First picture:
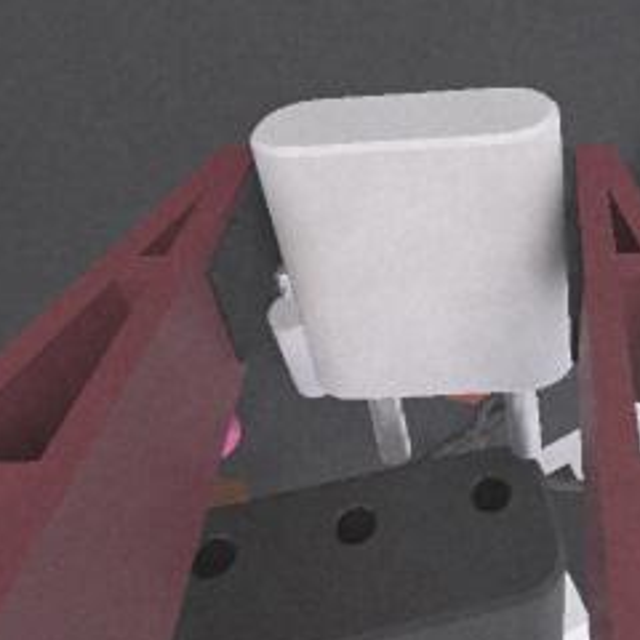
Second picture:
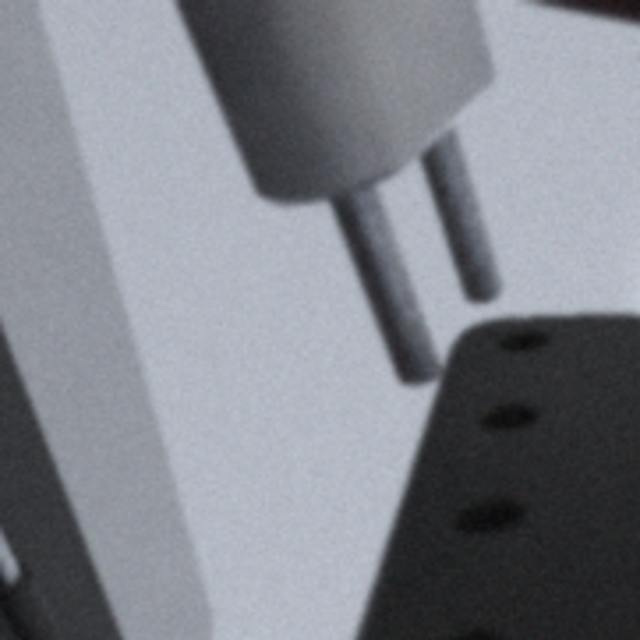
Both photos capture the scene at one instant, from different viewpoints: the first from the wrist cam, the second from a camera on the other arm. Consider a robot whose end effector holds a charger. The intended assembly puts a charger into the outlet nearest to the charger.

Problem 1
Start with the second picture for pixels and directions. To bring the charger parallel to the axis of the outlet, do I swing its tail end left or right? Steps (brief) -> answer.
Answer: Leading end at (455, 336)
20 mm back along its center line: (377, 106)
If it were straight, that would be at (415, 100)
The difference has a component of 38.2 px left
At about 11.58 px/mm, that's 38.2 / 11.58 = 3.3 mm
Its tail end leans asin(3.3 / 20) = 9° that way, so its leading end points right
=> Right
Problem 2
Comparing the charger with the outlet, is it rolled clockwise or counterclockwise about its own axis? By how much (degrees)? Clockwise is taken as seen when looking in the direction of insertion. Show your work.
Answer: Across its leading end, its midline runs from (437, 338) to (474, 334)
Matched to the outlet, that would run from (435, 340) to (475, 332)
So it's rolled about 14° clockwise
=> Clockwise, 14°
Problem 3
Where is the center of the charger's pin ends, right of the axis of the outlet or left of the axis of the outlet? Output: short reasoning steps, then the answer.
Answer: Leading end at (455, 336), outlet at (515, 376)
Gap along the axis ≈ 1.7 mm
Pushed straight in, it lands at (458, 353)
Its miss has a component of 52.4 px left
Scale that way ≈ 10.14 px/mm
Offset = 52.4 / 10.14 = 5.2 mm
=> Left
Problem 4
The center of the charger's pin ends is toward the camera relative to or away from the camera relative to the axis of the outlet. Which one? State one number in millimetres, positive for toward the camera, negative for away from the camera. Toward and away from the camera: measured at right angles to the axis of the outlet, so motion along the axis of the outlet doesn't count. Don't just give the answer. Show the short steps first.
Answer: The second picture: leading end at (455, 336), outlet at (515, 376)
The first picture: leading end at (461, 452), outlet at (423, 508)
Let g be the gap along the axis, d the offset away from the second picture's camera, and s the offset to the right in the second picture
s ≈ -5.2 mm
In the second picture it looks 4.1 mm out along the axis: 0.94 g + 0.35 d + 0.01 s = 4.1
In the first picture it looks 6.7 mm across the axis (right is positive): 0.99 d + 0.14 s = 6.7
Solving: g = 1.6 mm, d = 7.5 mm
=> -7.5
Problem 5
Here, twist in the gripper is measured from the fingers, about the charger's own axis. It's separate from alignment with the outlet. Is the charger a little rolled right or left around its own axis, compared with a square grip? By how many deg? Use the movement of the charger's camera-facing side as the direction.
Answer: 0°
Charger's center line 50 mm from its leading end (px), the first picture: (409, 150)
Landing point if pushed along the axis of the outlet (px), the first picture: (462, 459)
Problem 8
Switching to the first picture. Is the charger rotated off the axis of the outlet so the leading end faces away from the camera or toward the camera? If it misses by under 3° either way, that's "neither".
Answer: Toward
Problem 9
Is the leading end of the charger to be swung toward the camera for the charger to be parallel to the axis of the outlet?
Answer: No
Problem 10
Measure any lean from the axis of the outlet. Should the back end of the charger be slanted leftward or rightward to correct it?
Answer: It should be slanted rightward.
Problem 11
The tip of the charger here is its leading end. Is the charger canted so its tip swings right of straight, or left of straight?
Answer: Right
